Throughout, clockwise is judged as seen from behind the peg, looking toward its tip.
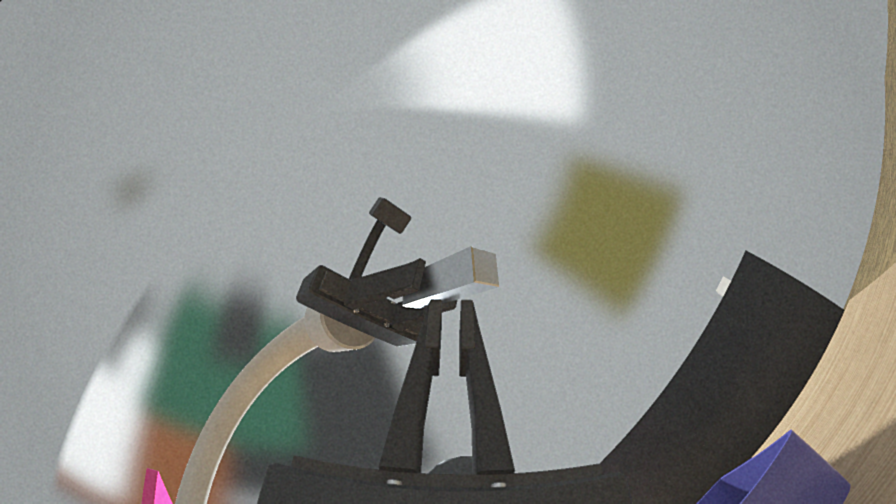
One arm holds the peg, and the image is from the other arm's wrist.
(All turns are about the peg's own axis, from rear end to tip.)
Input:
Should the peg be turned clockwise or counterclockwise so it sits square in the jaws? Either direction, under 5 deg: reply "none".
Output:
Counterclockwise
